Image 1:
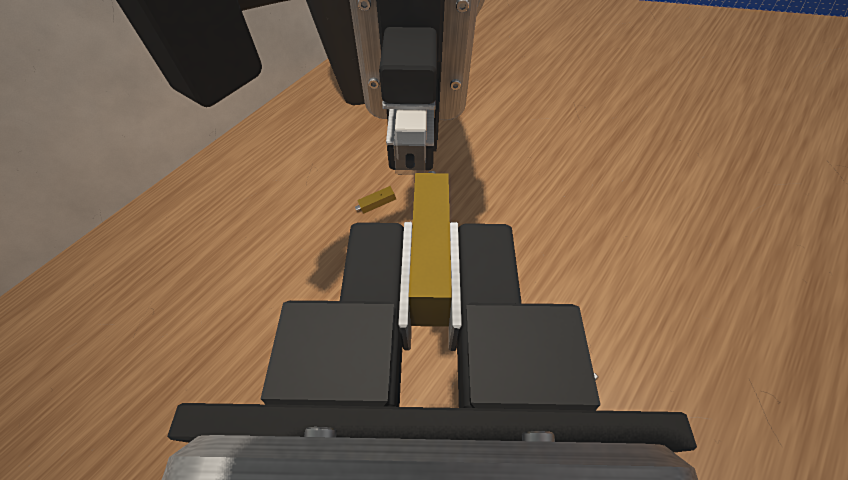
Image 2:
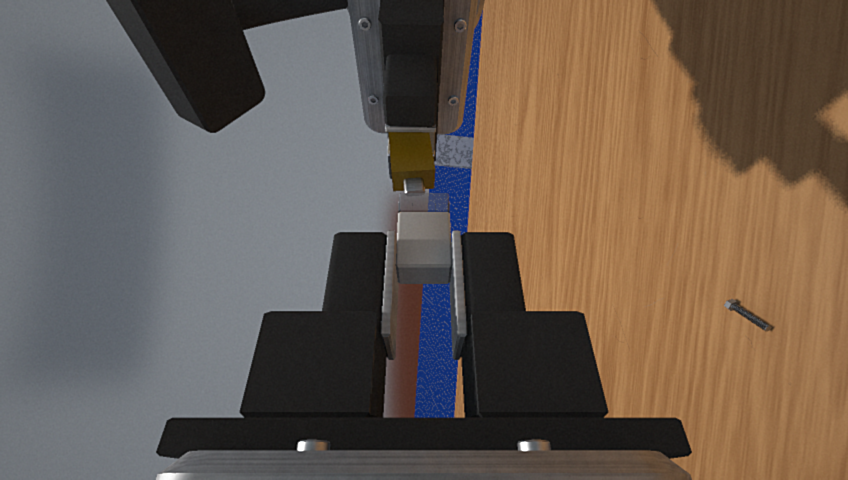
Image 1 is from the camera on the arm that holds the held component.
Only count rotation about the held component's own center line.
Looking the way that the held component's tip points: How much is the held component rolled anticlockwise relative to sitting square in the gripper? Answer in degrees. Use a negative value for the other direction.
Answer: 0
